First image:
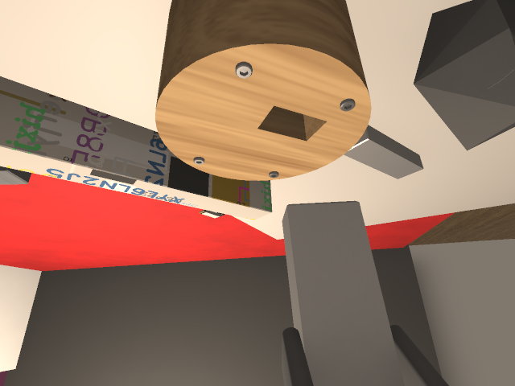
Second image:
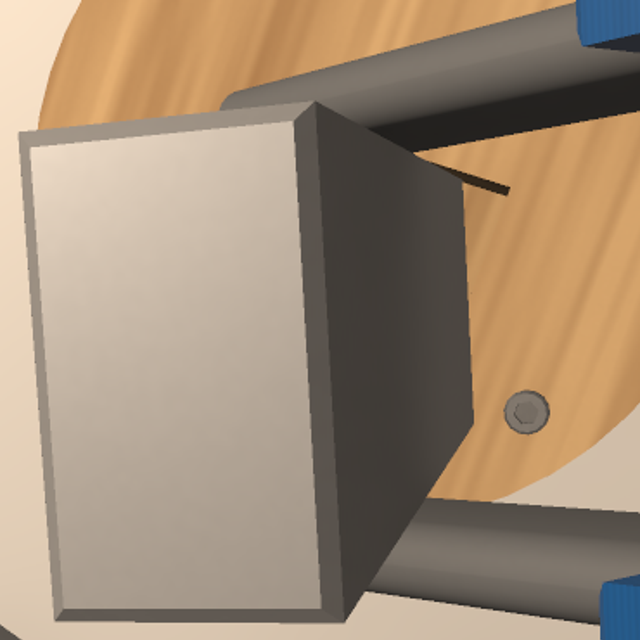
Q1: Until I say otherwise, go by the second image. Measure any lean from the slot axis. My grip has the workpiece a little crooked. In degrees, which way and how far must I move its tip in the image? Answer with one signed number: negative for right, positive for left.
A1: -2.2°
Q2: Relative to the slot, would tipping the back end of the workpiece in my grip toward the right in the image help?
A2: No
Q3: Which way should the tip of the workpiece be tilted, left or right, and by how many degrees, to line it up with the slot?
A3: Right, 2.2 degrees
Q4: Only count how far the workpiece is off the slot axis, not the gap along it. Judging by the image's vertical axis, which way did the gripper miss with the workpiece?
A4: Down
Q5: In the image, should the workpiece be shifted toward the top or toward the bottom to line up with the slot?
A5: Toward the top
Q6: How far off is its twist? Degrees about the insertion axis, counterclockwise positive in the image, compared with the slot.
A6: +22.8
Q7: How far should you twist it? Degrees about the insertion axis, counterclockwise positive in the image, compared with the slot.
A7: -22.8
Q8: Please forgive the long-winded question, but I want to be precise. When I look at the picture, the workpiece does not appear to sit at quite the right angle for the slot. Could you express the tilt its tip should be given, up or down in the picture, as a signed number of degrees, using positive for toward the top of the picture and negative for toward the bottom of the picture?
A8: -1.7°
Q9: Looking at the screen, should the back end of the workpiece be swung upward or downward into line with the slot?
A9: upward
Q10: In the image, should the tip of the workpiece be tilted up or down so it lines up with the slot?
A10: down
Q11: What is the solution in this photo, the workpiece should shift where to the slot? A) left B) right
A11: A
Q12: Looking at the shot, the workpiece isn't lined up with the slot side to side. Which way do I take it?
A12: Left
